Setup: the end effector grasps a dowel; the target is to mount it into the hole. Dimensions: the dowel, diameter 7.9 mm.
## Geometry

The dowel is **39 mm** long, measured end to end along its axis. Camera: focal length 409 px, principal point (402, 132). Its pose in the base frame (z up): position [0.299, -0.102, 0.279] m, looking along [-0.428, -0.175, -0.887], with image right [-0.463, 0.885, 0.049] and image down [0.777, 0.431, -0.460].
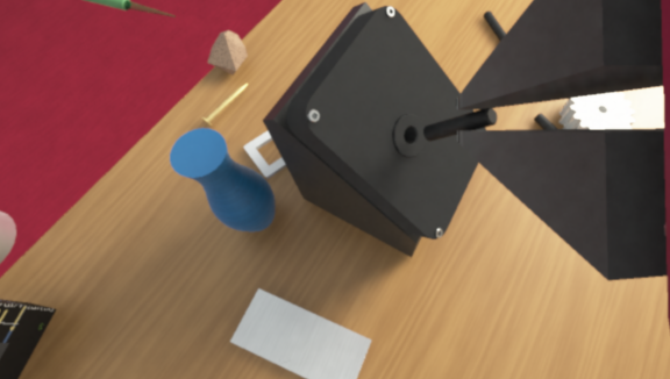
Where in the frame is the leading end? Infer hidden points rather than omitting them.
(428, 133)
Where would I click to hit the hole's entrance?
(411, 135)
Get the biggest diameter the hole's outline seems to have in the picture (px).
17 px
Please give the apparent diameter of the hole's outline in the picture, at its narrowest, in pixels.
12 px
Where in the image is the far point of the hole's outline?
(417, 135)
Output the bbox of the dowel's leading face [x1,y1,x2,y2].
[423, 127, 432, 139]
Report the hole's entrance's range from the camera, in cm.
20.6 cm
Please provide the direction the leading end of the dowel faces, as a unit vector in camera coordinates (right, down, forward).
[-0.65, 0.20, 0.73]
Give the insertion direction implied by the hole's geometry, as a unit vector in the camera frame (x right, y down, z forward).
[-0.67, 0.01, 0.74]
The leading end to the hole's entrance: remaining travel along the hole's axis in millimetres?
11 mm
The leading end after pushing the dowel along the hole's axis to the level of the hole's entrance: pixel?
(412, 133)
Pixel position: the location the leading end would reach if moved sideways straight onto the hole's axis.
(426, 135)
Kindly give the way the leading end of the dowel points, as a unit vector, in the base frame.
[0.14, -0.62, -0.77]
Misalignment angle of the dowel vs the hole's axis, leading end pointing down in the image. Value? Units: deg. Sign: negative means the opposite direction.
11
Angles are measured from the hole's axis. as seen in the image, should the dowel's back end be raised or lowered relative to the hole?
it should be lowered.
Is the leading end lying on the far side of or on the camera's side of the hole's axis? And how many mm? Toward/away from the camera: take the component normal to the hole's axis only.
Far side, 1 mm
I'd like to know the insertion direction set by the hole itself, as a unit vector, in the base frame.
[0.00, -0.72, -0.70]
